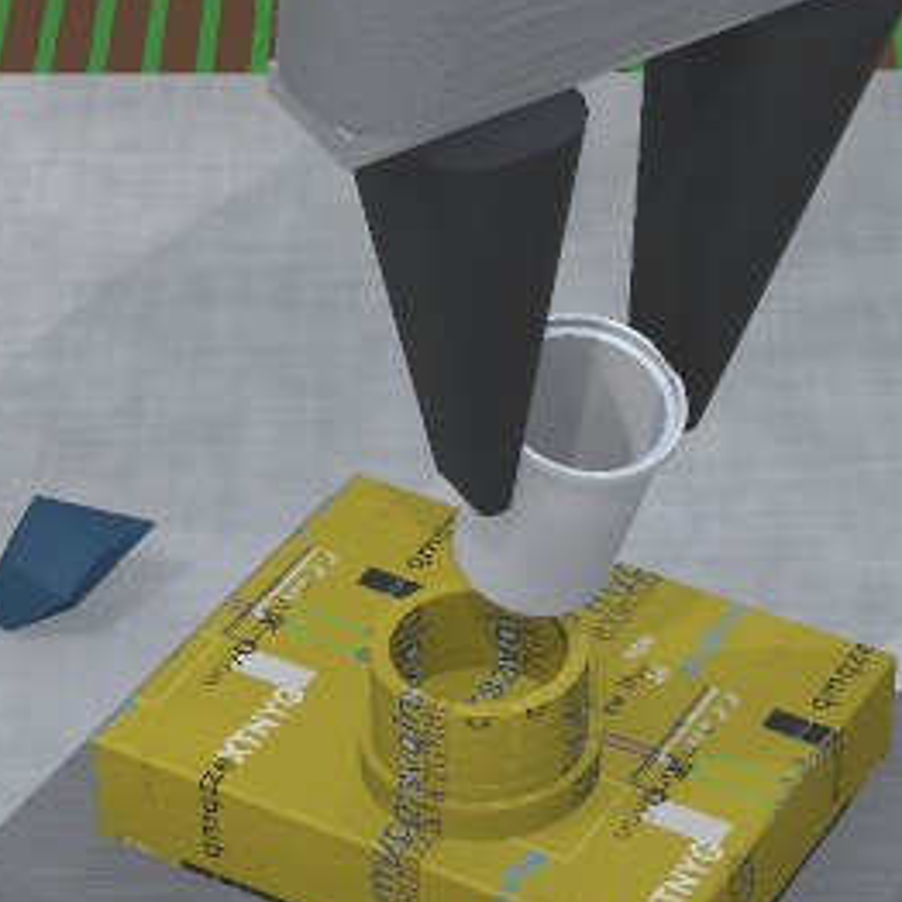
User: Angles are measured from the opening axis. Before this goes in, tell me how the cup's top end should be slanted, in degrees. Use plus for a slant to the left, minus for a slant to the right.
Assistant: +11.5°

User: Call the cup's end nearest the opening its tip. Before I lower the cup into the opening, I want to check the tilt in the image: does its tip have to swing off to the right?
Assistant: Yes

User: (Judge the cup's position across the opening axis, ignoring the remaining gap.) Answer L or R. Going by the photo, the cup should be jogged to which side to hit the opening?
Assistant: L

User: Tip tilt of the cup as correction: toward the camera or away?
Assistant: As correction, the tip should be tilted 16.8° toward the camera.

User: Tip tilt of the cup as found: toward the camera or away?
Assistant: As found, the tip is tilted 16.8° away from the camera.

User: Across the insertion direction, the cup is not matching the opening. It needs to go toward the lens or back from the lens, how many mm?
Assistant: Toward the lens, 5.6 mm.
